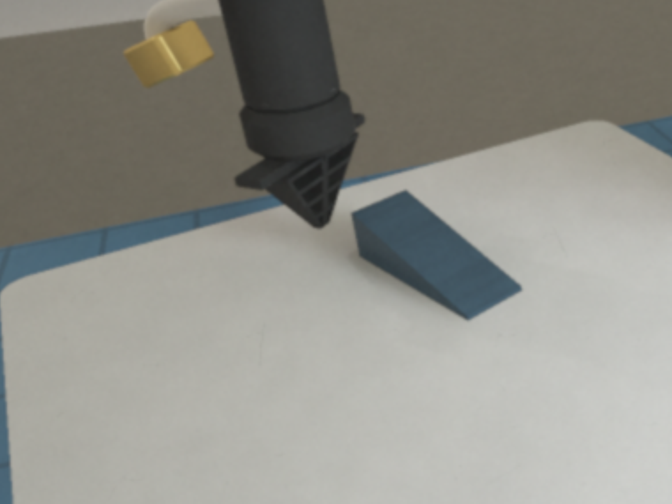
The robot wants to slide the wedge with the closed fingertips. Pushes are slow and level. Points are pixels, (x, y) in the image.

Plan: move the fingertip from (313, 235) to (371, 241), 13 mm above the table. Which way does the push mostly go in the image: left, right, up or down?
right

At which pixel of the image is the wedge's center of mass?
(420, 249)

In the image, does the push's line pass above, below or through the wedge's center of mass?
Through it

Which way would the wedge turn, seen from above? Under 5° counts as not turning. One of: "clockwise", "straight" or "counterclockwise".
straight
